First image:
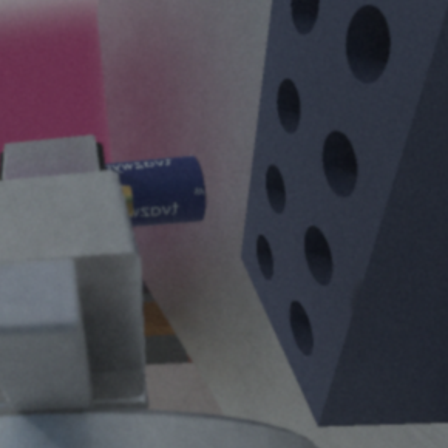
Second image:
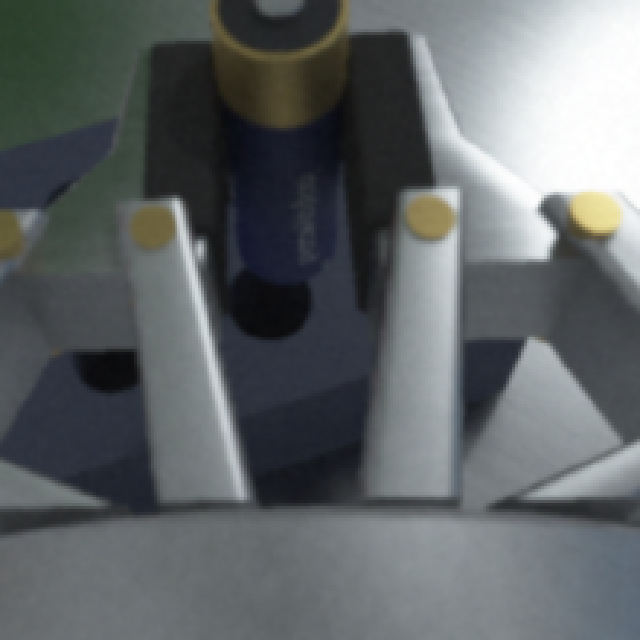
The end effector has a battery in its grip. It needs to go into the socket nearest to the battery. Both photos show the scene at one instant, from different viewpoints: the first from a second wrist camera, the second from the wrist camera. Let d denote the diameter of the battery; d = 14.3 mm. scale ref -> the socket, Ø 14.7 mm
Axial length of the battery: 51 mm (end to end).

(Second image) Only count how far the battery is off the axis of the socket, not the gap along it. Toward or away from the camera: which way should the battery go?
Away from the camera
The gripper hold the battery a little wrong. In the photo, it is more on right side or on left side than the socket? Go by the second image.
Right side
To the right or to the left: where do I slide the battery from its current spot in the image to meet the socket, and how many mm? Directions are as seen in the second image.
To the left, 3.0 mm
